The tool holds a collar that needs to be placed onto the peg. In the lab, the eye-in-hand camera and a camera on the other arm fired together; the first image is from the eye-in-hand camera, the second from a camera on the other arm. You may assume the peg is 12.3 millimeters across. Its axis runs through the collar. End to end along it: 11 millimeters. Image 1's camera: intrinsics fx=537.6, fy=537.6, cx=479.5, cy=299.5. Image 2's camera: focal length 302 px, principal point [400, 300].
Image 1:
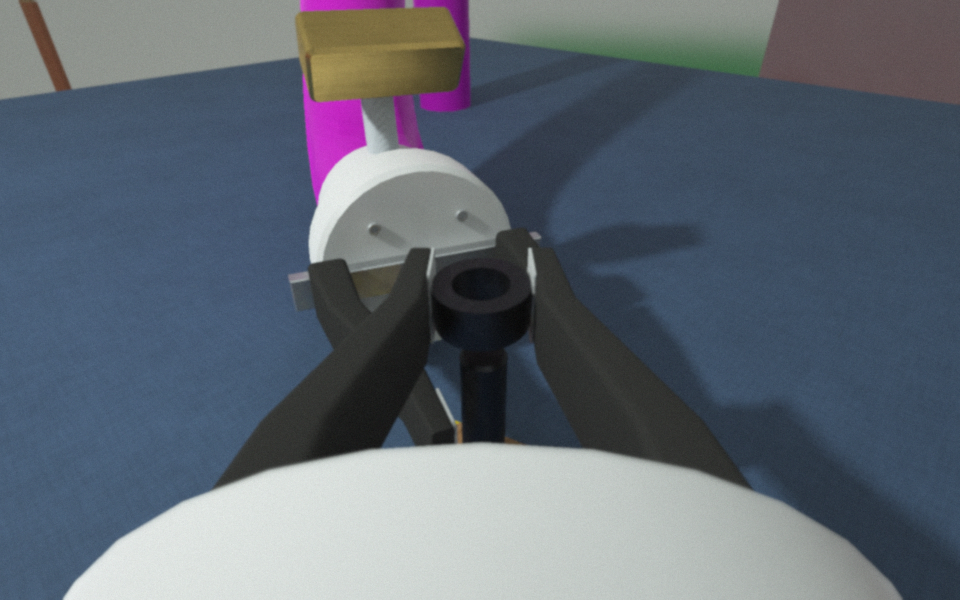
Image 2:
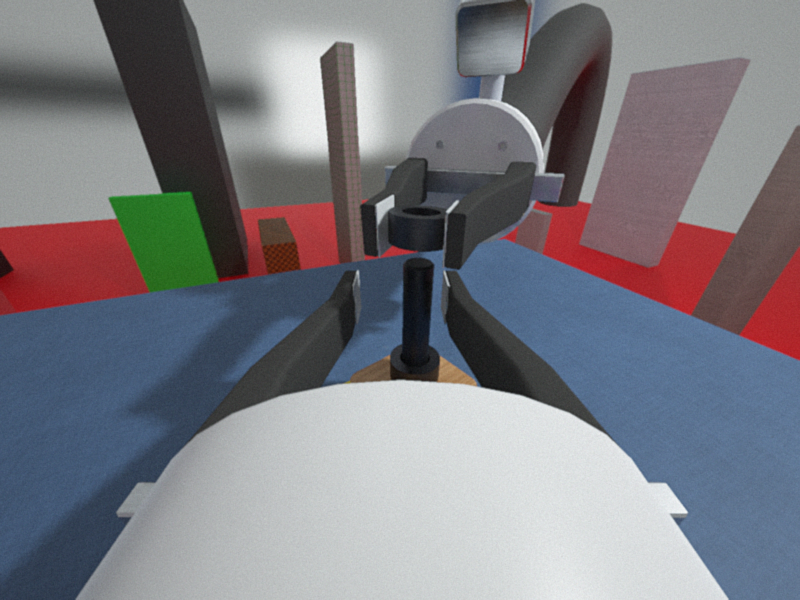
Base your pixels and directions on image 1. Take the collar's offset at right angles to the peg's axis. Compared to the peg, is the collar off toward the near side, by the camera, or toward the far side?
Toward the far side, 1.7 mm.

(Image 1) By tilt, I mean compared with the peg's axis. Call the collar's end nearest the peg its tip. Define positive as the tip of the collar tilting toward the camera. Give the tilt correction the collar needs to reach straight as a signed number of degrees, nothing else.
2

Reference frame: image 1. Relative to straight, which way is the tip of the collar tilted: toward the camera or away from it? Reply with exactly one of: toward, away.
away

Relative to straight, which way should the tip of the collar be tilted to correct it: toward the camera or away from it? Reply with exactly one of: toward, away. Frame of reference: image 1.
toward
